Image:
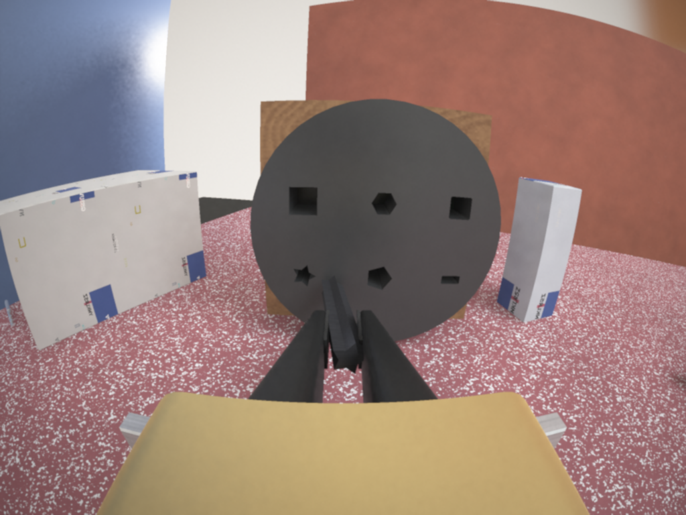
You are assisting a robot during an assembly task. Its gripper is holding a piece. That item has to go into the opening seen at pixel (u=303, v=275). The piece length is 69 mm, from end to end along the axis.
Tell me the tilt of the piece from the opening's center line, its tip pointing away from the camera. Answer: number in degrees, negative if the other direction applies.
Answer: 8
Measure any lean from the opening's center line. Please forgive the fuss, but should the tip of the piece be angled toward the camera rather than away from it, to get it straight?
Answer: Yes
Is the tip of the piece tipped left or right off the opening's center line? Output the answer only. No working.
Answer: left
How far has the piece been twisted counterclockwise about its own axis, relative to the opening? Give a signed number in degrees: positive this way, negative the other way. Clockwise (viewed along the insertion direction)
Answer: 2
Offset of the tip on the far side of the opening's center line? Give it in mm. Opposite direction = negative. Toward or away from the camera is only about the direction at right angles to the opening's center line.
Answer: 1.4
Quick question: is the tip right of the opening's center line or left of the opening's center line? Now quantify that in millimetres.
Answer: right, 14.2 mm
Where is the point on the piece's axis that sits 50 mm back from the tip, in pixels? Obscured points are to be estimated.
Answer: [342, 331]
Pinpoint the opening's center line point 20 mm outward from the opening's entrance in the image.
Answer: [298, 294]
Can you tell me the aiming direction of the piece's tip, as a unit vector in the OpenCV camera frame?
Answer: [-0.11, -0.23, 0.97]
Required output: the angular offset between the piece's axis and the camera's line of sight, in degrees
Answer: 19 degrees
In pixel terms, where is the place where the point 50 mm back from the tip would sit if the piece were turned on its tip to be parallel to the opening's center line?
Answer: [325, 346]
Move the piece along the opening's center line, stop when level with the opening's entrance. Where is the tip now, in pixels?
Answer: [331, 284]
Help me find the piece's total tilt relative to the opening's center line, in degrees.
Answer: 10 degrees
